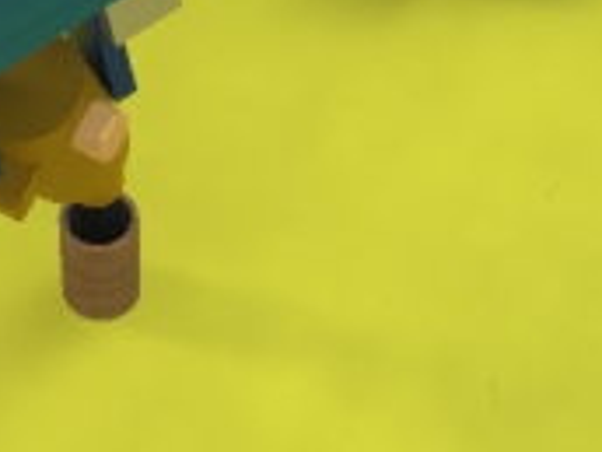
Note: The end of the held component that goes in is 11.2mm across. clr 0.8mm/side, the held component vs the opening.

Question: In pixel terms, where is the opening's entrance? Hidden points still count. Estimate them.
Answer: (98, 218)

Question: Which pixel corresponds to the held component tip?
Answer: (97, 181)

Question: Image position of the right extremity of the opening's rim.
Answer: (130, 217)

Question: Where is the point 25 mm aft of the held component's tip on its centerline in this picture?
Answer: (64, 137)

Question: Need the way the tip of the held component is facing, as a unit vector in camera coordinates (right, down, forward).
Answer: [0.20, 0.25, 0.95]

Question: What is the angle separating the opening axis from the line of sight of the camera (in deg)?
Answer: 35

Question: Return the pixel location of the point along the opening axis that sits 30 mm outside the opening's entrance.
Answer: (95, 127)

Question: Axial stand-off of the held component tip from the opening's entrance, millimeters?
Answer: 9.9 mm

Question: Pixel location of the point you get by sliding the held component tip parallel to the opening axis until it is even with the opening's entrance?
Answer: (98, 211)

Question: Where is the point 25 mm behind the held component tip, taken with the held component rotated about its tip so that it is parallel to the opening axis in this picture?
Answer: (94, 104)

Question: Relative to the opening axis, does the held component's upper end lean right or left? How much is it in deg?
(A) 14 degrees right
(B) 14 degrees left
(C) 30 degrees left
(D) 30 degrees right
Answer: B

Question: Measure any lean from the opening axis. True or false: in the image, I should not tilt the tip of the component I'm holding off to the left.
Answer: False

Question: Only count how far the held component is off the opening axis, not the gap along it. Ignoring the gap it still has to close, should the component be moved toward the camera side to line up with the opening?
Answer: Yes

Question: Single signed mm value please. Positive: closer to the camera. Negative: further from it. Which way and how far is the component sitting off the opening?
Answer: -1.8

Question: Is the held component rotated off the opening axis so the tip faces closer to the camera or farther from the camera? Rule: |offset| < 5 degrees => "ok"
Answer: Farther
